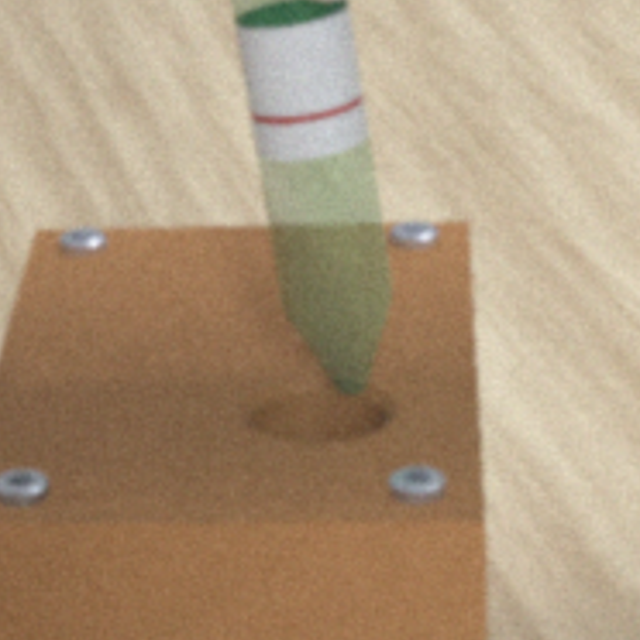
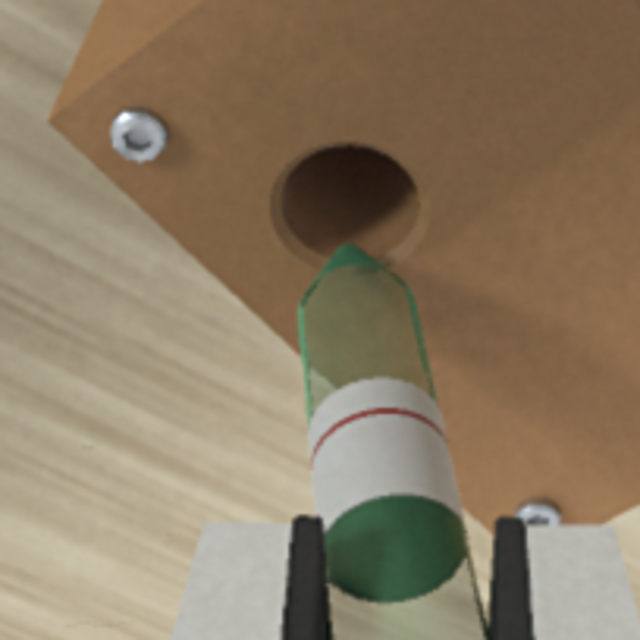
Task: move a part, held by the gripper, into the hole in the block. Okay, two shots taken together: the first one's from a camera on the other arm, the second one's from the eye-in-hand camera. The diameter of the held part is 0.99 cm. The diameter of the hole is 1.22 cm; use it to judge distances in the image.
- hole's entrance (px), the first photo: x=317, y=409
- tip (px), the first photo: x=352, y=390
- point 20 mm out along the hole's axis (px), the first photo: x=311, y=200
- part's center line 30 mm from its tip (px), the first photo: x=301, y=73
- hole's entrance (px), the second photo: x=349, y=210
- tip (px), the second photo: x=348, y=255
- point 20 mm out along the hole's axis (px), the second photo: x=338, y=360
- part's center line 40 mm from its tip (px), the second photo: x=402, y=602
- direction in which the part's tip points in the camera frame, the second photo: [-0.13, -0.52, 0.85]
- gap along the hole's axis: 0.3 mm
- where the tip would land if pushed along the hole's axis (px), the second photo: x=348, y=253
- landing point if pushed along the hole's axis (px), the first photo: x=352, y=393
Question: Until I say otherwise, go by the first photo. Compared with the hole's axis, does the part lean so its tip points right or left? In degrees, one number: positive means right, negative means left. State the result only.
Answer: 7
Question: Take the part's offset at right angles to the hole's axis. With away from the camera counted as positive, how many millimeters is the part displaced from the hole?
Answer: 3.4 mm
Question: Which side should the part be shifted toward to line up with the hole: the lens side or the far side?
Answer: the lens side
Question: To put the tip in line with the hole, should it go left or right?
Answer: left
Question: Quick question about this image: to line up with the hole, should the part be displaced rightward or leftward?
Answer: It should be displaced leftward.
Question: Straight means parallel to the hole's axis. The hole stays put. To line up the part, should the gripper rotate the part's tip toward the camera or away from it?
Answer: Rotate the tip 3° away from the camera.
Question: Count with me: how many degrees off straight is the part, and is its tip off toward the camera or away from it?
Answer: 3 degrees, toward the camera.
